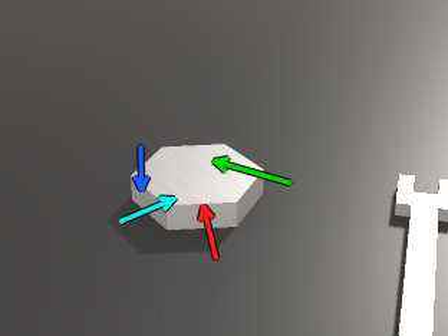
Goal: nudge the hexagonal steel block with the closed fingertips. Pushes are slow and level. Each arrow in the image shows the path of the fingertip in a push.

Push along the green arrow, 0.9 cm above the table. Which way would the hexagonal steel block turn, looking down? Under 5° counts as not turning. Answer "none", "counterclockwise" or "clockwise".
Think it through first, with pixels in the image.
The push goes from [289, 182] to [214, 161].
In the image, it goes mostly left.
The center of mass is at [197, 184].
The push's line passes above the center of mass.
Pushing left, above the center of mass, turns it counterclockwise.
Answer: counterclockwise
